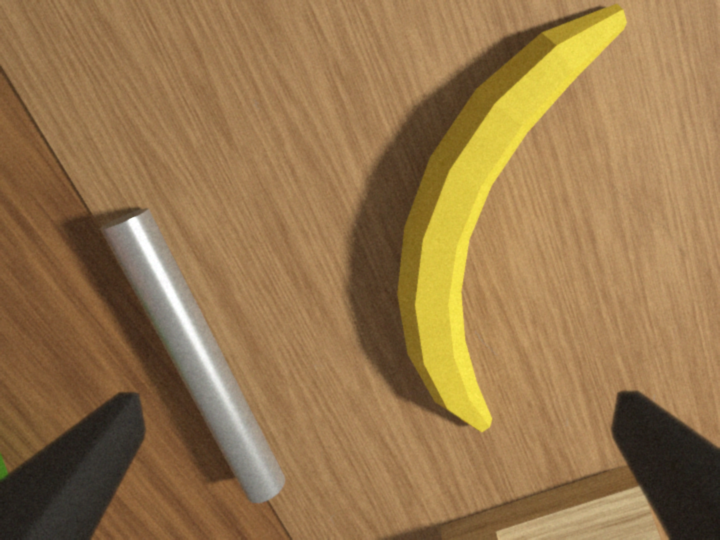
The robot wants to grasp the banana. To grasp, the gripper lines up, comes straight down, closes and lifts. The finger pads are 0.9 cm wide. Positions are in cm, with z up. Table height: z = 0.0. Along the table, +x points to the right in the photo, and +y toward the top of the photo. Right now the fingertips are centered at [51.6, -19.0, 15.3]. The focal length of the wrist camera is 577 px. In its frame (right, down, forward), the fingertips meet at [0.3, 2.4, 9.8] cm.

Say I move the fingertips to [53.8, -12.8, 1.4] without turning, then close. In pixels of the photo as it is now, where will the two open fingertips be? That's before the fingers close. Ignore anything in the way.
[325, 30] and [552, 26]

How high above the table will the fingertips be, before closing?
1.4 cm

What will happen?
A finger hits the banana on the way in.

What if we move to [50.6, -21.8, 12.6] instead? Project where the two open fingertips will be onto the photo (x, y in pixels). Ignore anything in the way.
[160, 440] and [503, 440]

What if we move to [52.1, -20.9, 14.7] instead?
[195, 475] and [611, 475]

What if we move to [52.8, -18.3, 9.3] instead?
[270, 251] and [575, 249]
